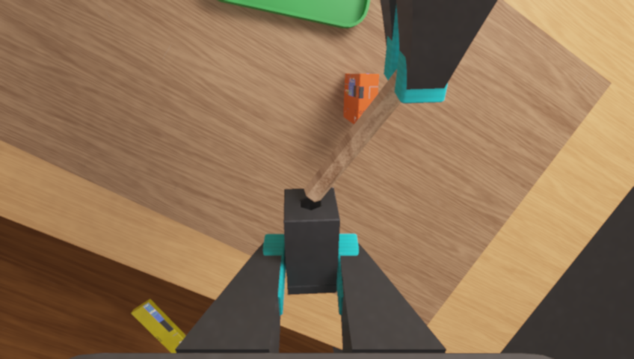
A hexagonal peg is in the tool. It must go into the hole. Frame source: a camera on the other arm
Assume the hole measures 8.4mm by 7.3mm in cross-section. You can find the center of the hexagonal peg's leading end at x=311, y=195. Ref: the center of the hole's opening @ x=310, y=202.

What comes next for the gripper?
Tilt the hexagonal peg's tail end 33° to the left and 2° away from the viewer, pivoting on its tip. Twist it 15° clockwise, as seen from its tail end. Shift the hexagonal peg 1.2 mm toward the viewer. Then guide it straight in.
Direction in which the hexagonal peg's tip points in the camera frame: [-0.54, 0.69, 0.48]
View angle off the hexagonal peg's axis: 60°
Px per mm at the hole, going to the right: 2.8
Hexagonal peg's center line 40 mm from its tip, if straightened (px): x=311, y=86
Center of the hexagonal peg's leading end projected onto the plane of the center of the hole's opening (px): x=311, y=200
